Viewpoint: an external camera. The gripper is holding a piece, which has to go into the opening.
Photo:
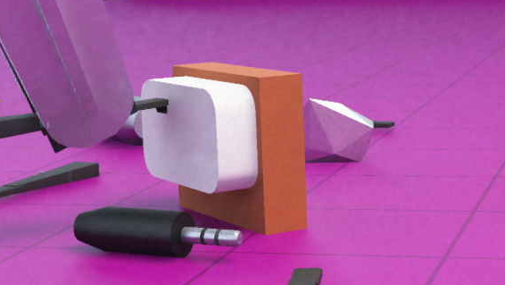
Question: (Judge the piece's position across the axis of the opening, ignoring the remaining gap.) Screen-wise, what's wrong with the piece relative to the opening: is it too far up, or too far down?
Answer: It's too far up on the screen.
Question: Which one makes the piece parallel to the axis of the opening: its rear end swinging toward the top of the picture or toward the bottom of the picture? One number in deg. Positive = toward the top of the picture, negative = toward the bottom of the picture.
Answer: 3
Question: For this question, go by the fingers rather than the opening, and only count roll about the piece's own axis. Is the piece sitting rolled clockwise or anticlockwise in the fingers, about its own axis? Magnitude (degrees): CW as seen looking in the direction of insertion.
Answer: Anticlockwise, 27°
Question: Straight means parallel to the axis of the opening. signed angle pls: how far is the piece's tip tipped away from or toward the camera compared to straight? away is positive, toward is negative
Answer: -2°
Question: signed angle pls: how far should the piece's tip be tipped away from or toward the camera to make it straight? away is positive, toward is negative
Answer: +2°
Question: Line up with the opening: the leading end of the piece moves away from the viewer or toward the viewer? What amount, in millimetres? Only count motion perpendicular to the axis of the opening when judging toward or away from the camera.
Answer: Away, 4.3 mm
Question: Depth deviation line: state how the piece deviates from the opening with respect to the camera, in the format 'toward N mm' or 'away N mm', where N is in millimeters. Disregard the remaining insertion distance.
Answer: toward 4.3 mm
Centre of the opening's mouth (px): (161, 108)
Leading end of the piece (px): (164, 101)
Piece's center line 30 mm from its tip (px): (44, 120)
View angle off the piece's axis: 67°
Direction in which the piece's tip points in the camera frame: [0.85, -0.16, 0.51]
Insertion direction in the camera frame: [0.84, -0.10, 0.53]
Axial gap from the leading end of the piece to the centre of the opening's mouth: 0.9 mm
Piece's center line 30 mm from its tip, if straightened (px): (44, 113)
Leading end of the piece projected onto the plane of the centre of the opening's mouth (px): (168, 101)
